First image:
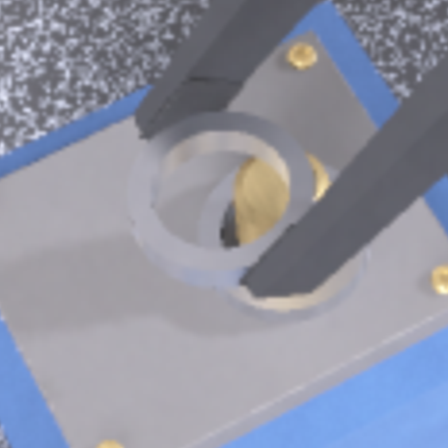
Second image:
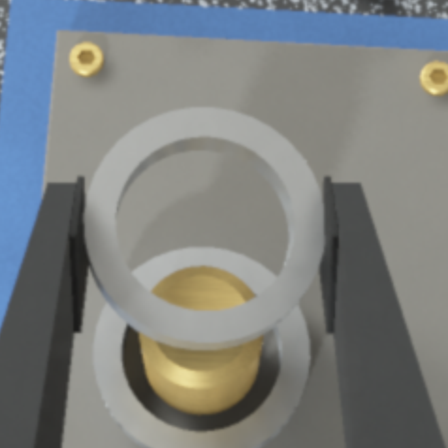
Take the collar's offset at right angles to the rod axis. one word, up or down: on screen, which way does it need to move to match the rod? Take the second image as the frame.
down

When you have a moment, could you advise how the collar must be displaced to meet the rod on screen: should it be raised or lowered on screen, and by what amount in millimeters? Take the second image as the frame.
Lowered, 12 mm

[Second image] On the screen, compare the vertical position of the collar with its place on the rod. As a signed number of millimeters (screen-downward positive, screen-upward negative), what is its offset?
-12 mm

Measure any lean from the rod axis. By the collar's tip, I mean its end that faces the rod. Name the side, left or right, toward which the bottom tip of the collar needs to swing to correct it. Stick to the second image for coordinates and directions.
right

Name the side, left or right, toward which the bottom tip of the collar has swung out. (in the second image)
left

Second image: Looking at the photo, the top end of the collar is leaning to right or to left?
right
